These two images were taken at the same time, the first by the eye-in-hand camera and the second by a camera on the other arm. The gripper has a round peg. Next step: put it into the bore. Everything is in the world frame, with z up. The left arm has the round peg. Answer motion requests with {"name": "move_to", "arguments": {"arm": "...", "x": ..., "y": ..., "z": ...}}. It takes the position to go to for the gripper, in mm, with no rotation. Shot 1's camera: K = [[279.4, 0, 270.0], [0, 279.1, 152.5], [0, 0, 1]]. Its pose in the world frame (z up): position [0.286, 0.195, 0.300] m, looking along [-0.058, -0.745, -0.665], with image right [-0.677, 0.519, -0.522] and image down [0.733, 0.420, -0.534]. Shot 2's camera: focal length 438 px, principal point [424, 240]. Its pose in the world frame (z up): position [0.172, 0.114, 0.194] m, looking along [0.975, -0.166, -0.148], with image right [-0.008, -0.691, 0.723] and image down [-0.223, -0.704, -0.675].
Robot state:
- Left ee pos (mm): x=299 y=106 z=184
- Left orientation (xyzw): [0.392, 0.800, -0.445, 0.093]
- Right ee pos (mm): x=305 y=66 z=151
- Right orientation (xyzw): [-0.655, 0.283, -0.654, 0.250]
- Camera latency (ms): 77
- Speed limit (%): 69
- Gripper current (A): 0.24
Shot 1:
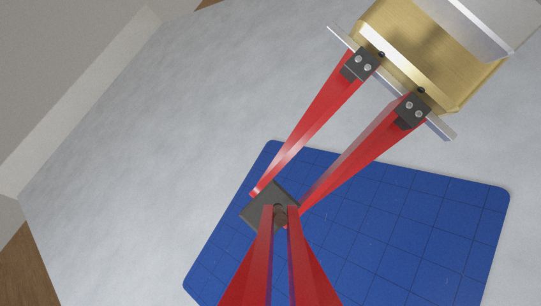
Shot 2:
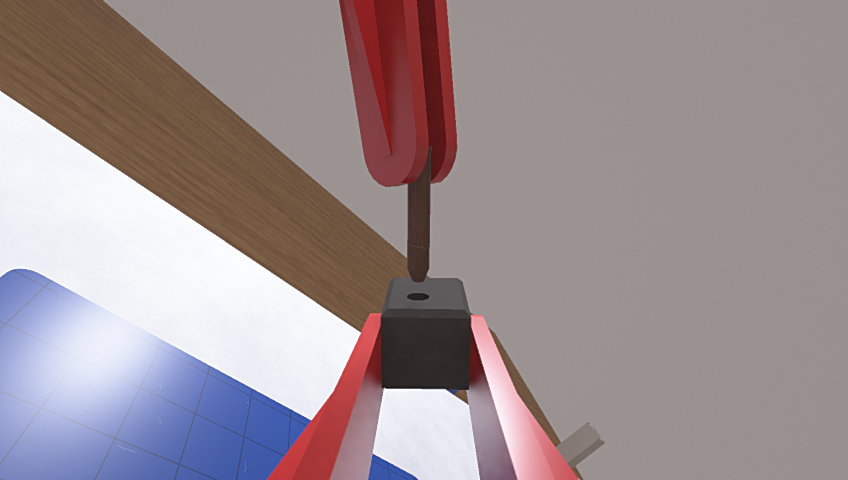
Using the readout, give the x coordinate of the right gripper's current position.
305
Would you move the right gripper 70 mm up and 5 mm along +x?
{"name": "move_to", "arguments": {"arm": "right", "x": 310, "y": 66, "z": 221}}
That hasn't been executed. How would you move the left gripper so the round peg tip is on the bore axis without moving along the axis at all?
{"name": "move_to", "arguments": {"arm": "left", "x": 299, "y": 106, "z": 184}}
